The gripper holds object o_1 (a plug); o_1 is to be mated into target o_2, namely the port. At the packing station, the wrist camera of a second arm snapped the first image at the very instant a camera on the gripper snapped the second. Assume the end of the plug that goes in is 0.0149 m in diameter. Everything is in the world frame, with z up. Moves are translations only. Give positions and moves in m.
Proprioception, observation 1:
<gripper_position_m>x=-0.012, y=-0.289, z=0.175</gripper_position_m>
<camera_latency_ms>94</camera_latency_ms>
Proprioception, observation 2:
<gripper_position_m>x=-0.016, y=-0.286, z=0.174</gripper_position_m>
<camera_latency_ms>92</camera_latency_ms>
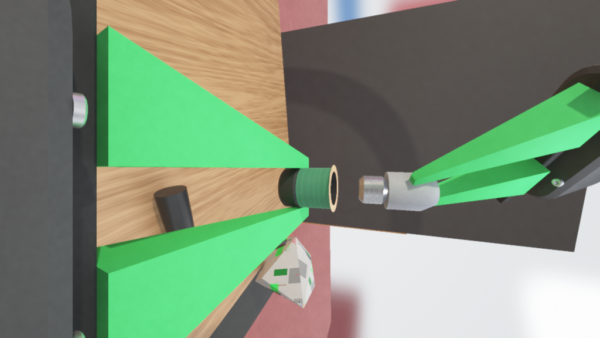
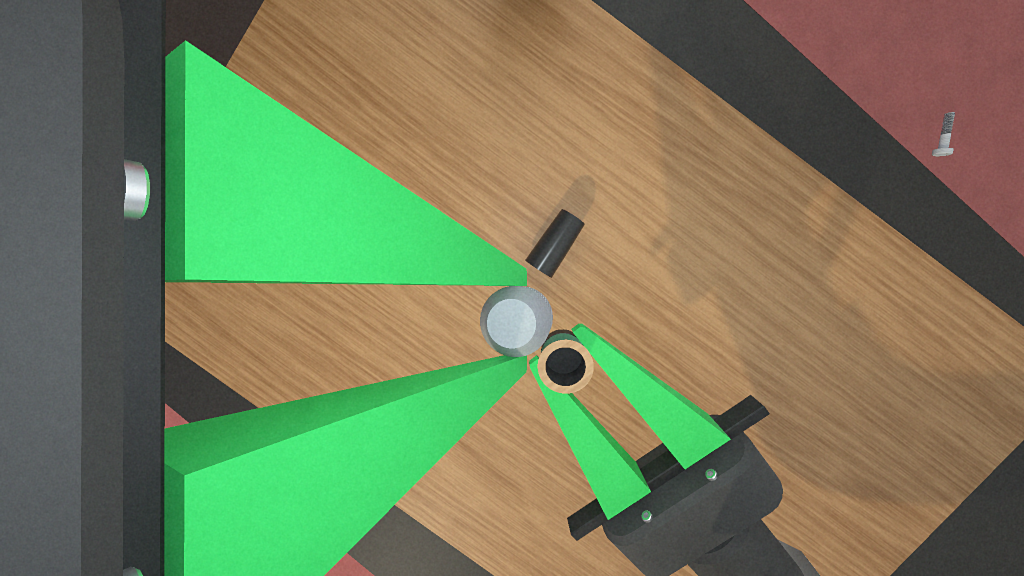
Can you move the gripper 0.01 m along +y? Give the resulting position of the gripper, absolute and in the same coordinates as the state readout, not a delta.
x=-0.016, y=-0.276, z=0.174

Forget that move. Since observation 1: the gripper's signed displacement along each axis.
x=-0.004, y=0.003, z=-0.001
